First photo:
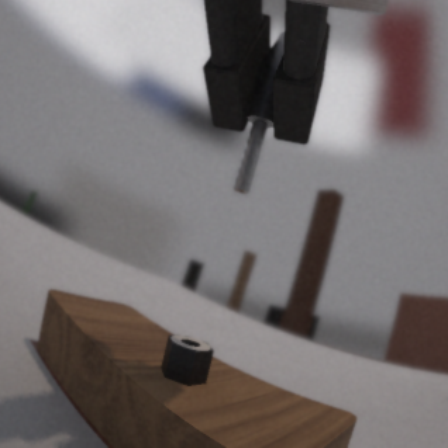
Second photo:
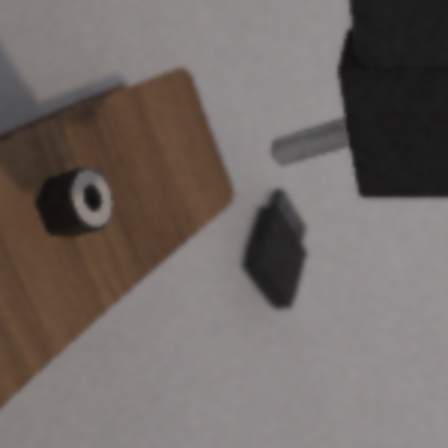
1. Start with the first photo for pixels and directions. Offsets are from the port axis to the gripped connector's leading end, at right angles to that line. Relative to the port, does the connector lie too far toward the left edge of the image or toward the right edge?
It lies too far toward the right edge.
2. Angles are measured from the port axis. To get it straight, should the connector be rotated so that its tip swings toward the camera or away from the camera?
Toward the camera
